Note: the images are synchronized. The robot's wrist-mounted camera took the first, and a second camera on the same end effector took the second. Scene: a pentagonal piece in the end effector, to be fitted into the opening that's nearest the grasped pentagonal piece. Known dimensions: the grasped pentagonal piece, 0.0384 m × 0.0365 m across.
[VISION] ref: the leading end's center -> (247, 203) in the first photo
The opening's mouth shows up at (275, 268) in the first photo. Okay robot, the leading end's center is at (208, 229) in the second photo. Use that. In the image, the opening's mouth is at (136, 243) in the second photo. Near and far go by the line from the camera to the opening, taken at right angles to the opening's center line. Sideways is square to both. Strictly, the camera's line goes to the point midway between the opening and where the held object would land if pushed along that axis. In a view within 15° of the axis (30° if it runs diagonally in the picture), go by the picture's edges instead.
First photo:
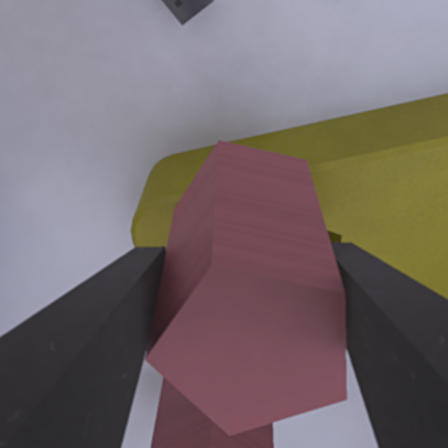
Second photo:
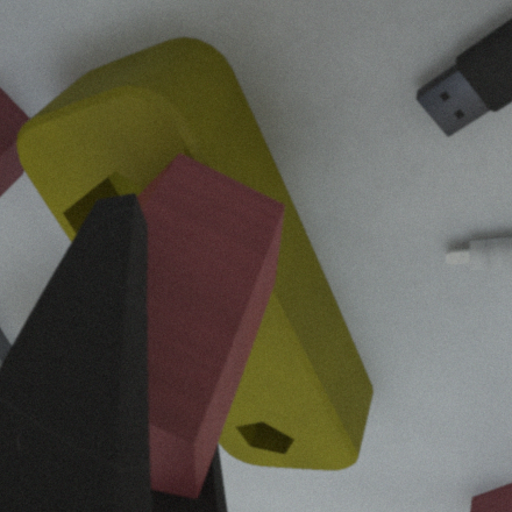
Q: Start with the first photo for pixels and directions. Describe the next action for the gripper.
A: Swing the pentagonal piece's back end 2 deg left, pivoting on its leading end. Roll it 8 deg clockwise, as seen from its back end. Move the pentagonal piece 7 mm right and 22 mm to the far side. Then push it straight in.
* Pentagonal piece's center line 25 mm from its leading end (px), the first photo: (250, 258)
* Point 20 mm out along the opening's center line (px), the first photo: (278, 317)
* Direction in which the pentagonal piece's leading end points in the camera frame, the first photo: [0.01, -0.32, 0.95]
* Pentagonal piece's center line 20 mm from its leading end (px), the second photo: (175, 294)
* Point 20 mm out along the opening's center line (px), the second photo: (97, 299)
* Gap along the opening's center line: 2 mm
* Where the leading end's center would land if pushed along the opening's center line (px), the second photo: (211, 223)
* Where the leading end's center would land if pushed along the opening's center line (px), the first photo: (247, 200)
